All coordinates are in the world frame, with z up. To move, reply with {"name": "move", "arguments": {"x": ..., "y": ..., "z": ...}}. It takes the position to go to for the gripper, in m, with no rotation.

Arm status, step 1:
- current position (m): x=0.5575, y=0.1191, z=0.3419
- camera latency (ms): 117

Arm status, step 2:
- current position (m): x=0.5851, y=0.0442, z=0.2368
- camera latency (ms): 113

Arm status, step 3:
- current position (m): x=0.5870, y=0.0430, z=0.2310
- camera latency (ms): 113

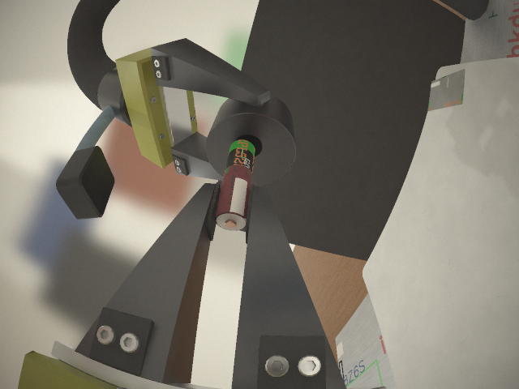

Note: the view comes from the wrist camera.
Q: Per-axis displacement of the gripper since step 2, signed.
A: x=0.0019, y=-0.0012, z=-0.0058
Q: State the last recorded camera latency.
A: 113 ms
